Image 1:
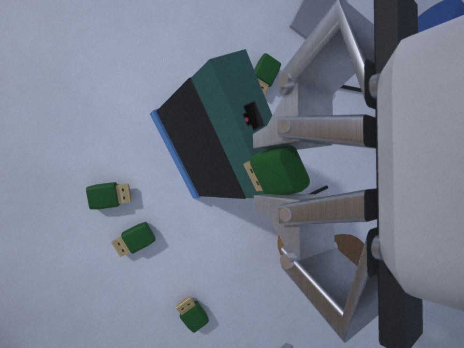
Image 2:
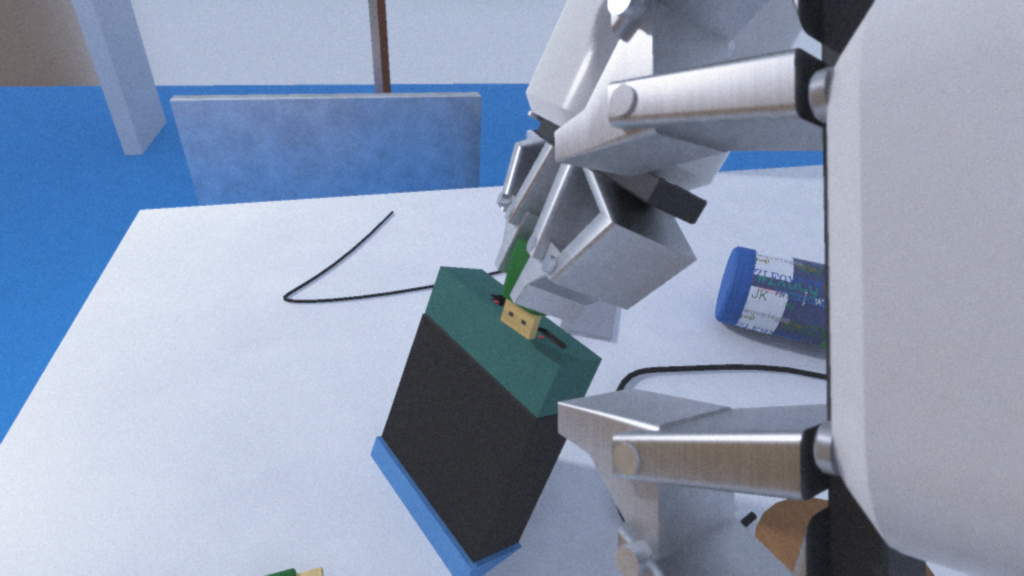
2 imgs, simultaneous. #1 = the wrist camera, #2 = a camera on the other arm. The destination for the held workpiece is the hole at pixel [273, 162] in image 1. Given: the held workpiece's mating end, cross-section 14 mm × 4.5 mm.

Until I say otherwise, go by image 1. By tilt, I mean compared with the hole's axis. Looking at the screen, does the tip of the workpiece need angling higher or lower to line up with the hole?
Higher
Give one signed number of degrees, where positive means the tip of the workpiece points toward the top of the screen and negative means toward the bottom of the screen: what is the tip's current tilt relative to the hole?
-3
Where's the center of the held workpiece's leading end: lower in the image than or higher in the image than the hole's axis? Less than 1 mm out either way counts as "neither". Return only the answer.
lower
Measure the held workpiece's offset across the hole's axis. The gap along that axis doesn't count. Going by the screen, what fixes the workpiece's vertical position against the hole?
Bring it higher
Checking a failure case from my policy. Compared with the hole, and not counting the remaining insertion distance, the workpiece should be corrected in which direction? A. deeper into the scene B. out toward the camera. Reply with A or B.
A
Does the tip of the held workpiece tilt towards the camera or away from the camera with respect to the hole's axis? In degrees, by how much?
away, 5°
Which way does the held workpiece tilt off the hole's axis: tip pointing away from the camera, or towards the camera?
away
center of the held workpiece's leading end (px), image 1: (253, 175)
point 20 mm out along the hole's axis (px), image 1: (304, 158)
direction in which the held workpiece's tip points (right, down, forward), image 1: [-0.46, 0.09, 0.88]
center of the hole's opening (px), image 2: (551, 337)
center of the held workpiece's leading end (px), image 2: (518, 329)
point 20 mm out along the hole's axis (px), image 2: (573, 285)
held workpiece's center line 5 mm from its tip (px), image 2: (522, 315)
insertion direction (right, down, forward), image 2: [-0.34, 0.89, 0.30]
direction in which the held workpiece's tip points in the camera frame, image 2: [-0.26, 0.92, 0.30]
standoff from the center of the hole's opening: 2.8 mm
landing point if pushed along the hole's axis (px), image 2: (515, 337)
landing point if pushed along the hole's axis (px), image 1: (249, 175)
